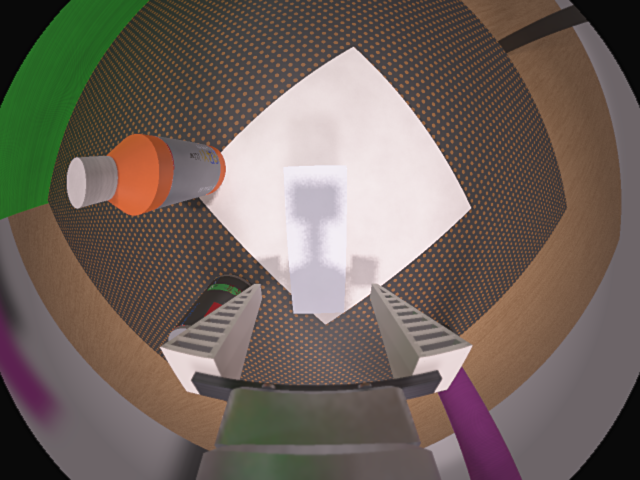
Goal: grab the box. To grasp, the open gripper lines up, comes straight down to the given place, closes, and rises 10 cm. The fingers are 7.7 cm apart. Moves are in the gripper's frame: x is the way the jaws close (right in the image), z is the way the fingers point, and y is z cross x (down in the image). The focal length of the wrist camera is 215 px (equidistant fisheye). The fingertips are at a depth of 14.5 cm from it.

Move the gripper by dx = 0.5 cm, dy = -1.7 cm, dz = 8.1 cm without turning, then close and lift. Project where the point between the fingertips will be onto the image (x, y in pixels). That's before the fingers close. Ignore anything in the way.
(321, 234)

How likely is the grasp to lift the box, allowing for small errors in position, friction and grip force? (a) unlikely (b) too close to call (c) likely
c

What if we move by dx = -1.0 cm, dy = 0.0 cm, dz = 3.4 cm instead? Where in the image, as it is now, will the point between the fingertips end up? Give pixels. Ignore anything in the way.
(304, 270)

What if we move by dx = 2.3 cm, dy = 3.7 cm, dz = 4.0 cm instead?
(340, 303)
